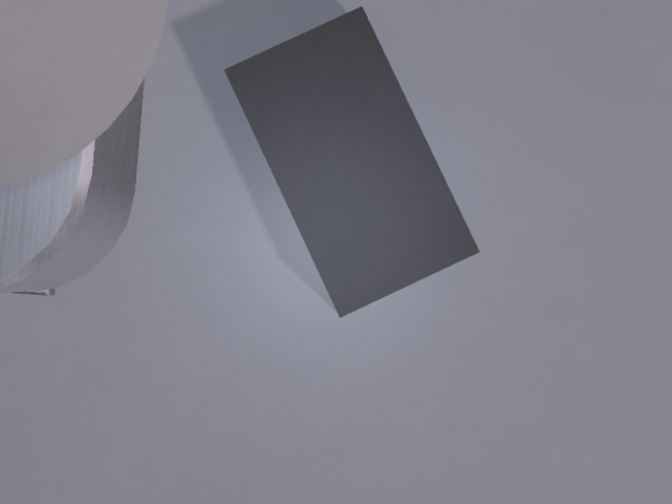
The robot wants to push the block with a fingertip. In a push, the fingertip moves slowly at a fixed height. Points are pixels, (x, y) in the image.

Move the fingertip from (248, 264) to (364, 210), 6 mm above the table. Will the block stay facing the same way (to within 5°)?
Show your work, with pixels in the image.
In the image, it goes mostly right.
The center of mass is at (349, 164).
The push's line passes below the center of mass.
Pushing right, below the center of mass, turns it counterclockwise.
Answer: No
